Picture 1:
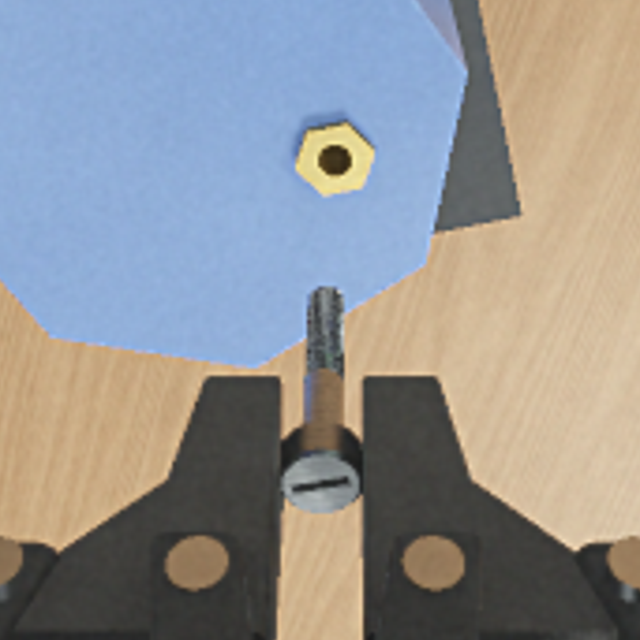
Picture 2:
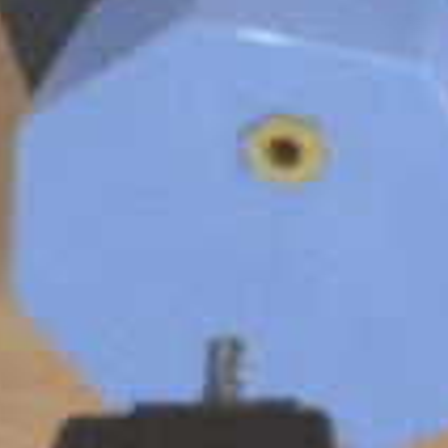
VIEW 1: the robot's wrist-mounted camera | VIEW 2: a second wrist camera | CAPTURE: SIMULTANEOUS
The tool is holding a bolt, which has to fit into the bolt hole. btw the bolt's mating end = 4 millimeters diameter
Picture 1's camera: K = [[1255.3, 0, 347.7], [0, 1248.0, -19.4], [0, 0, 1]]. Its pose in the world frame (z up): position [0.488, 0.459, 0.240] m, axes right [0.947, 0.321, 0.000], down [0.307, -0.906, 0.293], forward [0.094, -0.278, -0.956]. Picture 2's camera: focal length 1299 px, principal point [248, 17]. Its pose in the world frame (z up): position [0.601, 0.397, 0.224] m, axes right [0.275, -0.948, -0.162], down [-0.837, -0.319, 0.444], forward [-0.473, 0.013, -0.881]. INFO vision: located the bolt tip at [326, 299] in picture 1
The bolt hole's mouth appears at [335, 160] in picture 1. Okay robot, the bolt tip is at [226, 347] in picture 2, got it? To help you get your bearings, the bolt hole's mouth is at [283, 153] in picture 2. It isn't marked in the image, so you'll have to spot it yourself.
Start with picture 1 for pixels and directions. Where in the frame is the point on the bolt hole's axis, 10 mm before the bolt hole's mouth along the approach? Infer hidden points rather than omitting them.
[334, 194]

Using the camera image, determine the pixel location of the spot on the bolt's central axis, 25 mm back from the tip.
[321, 479]

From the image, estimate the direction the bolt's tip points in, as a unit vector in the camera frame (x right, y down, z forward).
[0.00, -0.40, 0.92]

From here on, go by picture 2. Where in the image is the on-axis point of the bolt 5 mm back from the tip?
[223, 381]

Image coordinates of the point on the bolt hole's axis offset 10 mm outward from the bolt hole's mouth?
[272, 197]

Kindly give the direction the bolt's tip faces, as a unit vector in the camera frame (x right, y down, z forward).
[0.05, -0.45, 0.89]

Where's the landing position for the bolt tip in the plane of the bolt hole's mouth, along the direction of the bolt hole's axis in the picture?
[277, 156]

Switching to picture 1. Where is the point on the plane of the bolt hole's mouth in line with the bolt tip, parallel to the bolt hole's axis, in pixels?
[330, 154]

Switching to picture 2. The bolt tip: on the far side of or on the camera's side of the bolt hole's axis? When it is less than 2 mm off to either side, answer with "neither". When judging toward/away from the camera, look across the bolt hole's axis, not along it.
neither

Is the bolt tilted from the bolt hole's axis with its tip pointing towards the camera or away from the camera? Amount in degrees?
away, 1°

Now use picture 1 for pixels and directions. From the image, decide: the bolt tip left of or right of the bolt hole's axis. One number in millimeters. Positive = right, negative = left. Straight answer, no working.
-1

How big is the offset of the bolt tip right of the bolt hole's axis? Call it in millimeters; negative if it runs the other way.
-1
